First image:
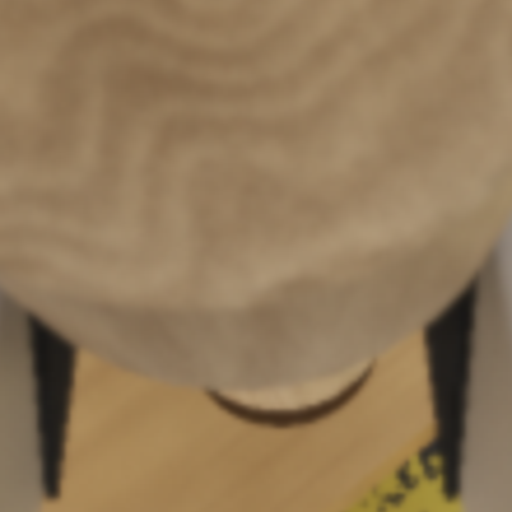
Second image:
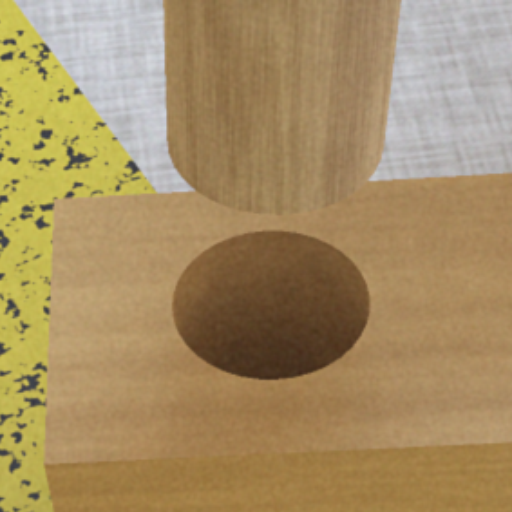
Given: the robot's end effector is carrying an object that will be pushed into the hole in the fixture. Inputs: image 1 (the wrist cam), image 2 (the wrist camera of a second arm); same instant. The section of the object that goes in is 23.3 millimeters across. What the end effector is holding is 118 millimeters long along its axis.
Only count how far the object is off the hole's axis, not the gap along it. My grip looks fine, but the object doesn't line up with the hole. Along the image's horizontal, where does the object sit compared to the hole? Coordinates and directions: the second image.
To the right of it.
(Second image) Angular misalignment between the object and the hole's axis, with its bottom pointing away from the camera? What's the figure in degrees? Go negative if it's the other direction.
-1
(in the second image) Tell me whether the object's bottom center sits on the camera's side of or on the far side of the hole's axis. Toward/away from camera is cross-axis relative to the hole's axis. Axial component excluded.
Far side
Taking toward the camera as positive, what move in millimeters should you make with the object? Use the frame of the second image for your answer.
0.9 mm
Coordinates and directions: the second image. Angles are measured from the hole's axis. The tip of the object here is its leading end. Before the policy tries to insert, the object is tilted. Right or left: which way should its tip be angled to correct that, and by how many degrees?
Right, 2 degrees
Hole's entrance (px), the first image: (280, 324)
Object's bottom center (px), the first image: (279, 295)
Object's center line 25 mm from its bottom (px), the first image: (271, 256)
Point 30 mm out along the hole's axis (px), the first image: (279, 277)
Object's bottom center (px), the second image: (275, 138)
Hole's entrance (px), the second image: (270, 302)
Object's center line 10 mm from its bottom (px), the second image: (278, 64)
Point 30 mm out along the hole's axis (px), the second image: (268, 113)
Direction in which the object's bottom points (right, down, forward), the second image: [0.04, 0.61, 0.79]
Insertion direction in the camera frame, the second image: [0.08, 0.59, 0.80]
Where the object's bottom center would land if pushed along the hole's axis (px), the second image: (276, 297)
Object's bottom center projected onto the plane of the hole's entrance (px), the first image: (280, 333)
